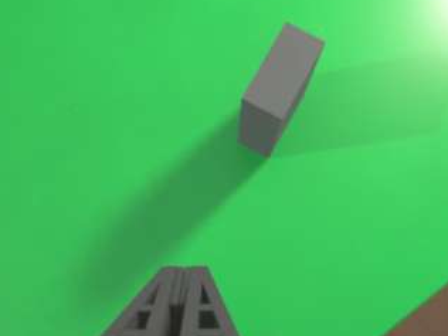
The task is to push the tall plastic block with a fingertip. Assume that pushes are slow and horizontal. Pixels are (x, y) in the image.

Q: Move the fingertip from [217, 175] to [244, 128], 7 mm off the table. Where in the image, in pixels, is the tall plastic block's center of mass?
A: [276, 97]

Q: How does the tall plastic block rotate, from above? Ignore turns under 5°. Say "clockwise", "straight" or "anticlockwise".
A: clockwise
